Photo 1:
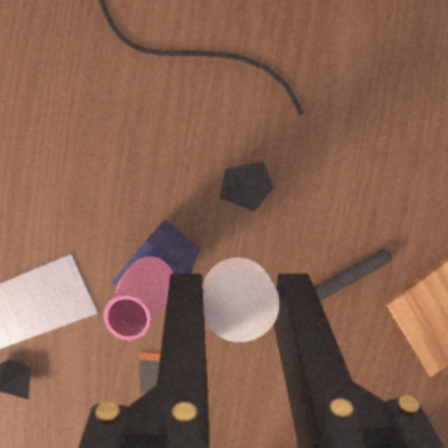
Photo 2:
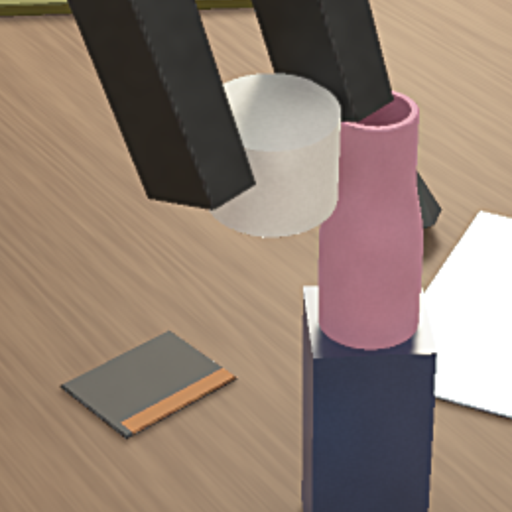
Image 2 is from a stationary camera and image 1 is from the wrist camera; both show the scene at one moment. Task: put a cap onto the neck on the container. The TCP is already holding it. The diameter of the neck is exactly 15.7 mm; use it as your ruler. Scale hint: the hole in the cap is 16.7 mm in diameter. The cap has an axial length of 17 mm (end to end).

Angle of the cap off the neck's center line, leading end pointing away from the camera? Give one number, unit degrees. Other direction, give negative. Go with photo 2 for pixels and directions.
+5.4
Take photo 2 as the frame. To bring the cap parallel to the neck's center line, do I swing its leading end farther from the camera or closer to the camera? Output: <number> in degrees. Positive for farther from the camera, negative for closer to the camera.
-5.4
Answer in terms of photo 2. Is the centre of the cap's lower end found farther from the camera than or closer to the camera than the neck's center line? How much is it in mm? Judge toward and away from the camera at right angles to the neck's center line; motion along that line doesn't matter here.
closer, 32.1 mm
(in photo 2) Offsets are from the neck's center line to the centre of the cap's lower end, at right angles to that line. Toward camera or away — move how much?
32.1 mm away from the camera.
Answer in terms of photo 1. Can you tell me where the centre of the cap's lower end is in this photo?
(237, 291)
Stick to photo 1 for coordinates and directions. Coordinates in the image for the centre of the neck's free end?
(127, 318)
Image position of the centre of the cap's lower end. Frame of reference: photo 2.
(271, 197)
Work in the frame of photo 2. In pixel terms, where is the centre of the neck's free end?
(375, 108)
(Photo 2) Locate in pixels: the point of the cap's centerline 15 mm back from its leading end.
(271, 120)
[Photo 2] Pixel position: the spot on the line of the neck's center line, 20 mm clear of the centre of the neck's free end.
(378, 6)
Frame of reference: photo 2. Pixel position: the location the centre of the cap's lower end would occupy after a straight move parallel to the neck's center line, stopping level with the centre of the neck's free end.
(271, 203)
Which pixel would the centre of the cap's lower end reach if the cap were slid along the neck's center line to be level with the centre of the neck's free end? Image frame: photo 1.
(237, 290)
